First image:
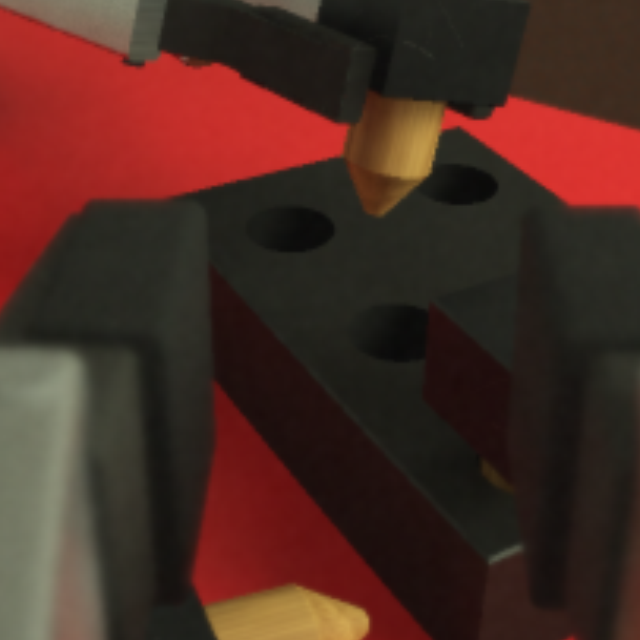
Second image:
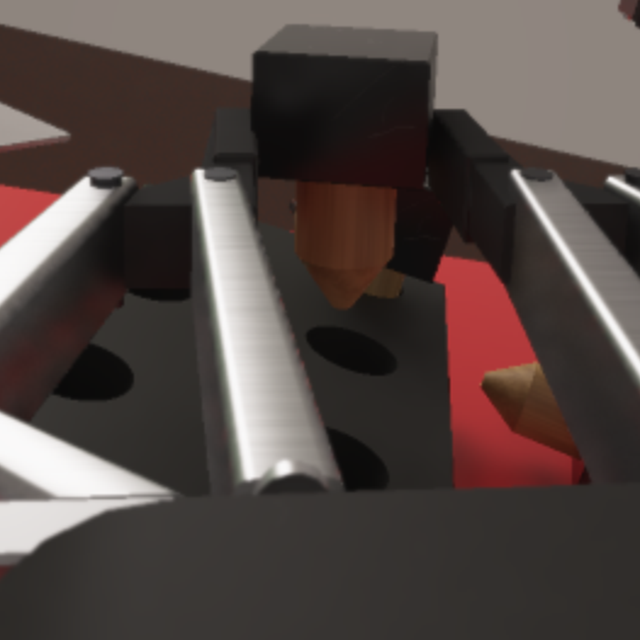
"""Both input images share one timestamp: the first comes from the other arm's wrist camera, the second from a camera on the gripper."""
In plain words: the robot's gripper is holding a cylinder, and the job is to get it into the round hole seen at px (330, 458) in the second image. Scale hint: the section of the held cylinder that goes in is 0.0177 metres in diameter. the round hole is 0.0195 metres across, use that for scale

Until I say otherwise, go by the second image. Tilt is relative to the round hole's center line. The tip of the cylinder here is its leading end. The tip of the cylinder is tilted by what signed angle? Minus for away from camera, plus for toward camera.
-5.7°
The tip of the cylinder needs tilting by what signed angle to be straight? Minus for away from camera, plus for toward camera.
+5.7°
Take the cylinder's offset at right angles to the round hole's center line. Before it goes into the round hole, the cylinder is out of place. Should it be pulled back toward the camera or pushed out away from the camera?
Pulled back
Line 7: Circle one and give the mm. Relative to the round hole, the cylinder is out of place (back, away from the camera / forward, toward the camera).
Back, away from the camera, 24 mm
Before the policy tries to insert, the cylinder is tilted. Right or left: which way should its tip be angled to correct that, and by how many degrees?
Left, 15.0 degrees
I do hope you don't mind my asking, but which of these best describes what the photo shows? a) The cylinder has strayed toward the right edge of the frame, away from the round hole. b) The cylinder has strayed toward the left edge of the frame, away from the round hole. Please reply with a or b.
b
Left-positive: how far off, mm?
7 mm
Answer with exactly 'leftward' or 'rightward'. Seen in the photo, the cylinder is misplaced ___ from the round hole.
leftward
